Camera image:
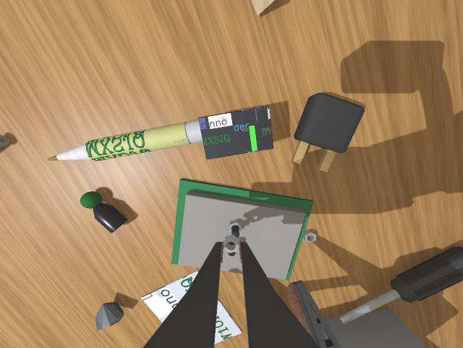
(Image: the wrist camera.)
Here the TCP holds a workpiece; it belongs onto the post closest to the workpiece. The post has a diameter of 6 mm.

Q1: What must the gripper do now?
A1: Swing the workpiece's back end 7.1 degrees to the right, pivoting on its leading end. Move the workpiece 3 mm to the right and 3 mm away from the viewer. Then push it straight on.
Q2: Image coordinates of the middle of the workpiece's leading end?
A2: (231, 241)
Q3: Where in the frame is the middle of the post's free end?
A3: (235, 235)
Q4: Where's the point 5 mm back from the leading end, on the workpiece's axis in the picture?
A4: (231, 245)
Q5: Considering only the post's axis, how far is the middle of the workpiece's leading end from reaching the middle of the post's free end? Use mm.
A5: 11 mm
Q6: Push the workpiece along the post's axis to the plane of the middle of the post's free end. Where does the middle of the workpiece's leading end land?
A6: (231, 231)
